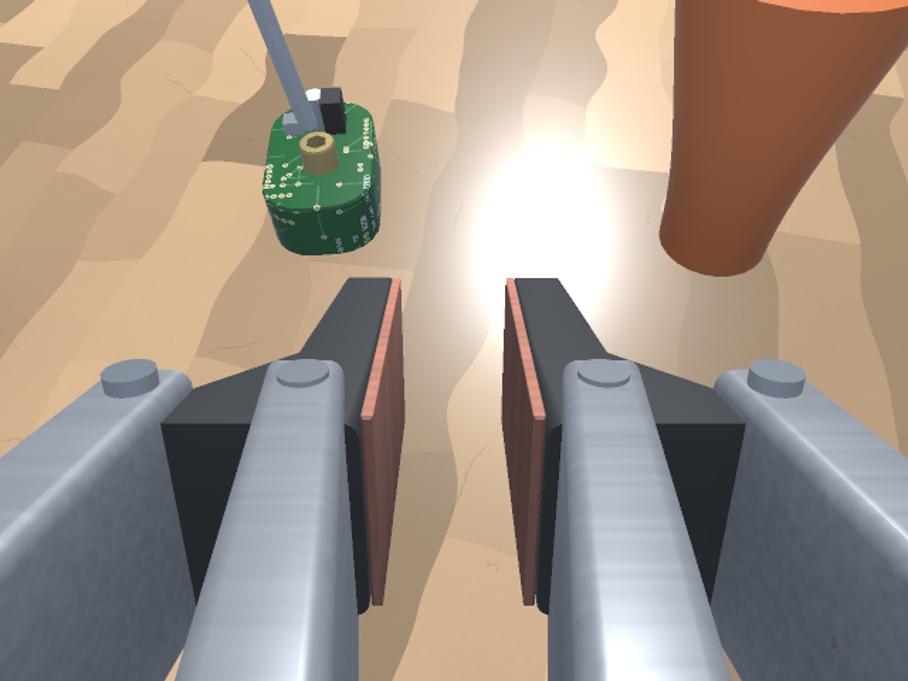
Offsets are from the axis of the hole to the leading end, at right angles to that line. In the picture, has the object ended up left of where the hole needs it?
Yes

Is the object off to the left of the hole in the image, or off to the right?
It's off to the left.

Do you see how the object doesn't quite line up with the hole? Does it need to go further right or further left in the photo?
It needs to go further right.

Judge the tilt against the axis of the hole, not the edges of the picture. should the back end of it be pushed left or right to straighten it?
right

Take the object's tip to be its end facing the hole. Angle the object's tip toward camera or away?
away

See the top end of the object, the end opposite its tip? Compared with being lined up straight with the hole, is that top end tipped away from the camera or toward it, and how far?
Away from the camera, 4 degrees.

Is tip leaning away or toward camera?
toward

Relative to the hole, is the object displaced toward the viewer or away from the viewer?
Toward the viewer
